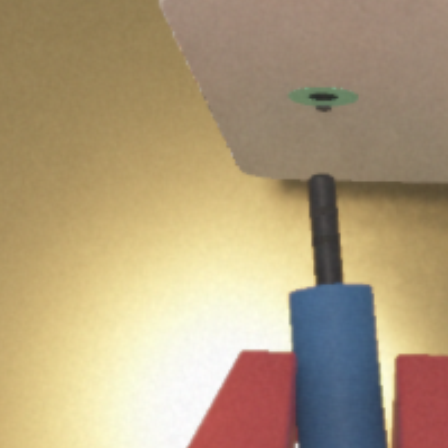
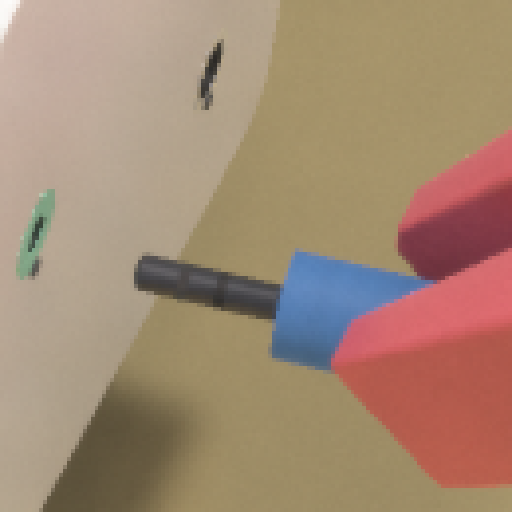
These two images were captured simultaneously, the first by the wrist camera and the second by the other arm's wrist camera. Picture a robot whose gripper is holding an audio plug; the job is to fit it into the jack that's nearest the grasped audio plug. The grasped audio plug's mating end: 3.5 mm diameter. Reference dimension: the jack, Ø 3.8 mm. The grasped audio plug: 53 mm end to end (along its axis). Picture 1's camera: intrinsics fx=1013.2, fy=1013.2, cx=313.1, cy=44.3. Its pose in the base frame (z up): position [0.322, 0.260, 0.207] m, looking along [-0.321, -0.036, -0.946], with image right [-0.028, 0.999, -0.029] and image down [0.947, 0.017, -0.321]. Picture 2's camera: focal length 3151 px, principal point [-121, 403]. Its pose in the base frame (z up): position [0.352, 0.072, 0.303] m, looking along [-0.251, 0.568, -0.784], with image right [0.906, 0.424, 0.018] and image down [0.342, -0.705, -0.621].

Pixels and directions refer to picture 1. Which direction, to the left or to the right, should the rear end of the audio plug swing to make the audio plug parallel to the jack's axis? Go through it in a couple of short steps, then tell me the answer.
Tip at [320, 176]
30 mm back along its center line: [342, 434]
If it were straight, that would be at [314, 435]
The difference has a component of 27.8 px to the right
At about 8.81 px/mm, that's 27.8 / 8.81 = 3.2 mm
Its rear end leans asin(3.2 / 30) = 6° that way, so its tip points to the left
Final answer: left

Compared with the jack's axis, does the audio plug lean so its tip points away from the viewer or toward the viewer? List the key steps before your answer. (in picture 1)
If it were straight, the audio plug would be seen about 79° from end-on
It's seen about 75° from end-on
Its rear end leans 79 - 75 = 4° toward the viewer, so its tip points away from the viewer
Final answer: away

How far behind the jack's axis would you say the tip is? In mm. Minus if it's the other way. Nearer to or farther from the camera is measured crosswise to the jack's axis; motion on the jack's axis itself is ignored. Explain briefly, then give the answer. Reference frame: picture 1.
Picture 1: tip at [320, 176], jack at [323, 96]
Picture 2: tip at [136, 271], jack at [35, 233]
Let g be the gap along the axis, d the offset away from picture 1's camera, and s the offset to the right in picture 1
s ≈ 0.0 mm
In picture 1 it looks 9.8 mm out along the axis: 0.96 g + 0.27 d = 9.8
In picture 2 it looks 0.1 mm across the axis (down is positive): 0.66 d - 0.75 s = 0.1
Solving: g = 10.2 mm, d = 0.2 mm
Final answer: 0.2

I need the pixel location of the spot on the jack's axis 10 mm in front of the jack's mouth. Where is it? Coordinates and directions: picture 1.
[321, 174]

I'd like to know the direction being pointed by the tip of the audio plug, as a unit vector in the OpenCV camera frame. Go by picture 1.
[-0.08, -0.92, 0.37]

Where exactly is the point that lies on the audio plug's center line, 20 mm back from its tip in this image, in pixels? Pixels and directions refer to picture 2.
[349, 319]

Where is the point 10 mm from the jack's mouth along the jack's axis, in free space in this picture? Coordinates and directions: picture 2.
[135, 269]

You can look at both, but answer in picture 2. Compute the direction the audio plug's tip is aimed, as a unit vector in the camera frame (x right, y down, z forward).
[-0.95, -0.23, 0.23]

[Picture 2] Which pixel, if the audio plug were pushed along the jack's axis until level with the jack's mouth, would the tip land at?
[35, 234]

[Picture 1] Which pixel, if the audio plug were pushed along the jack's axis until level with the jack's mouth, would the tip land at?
[322, 97]
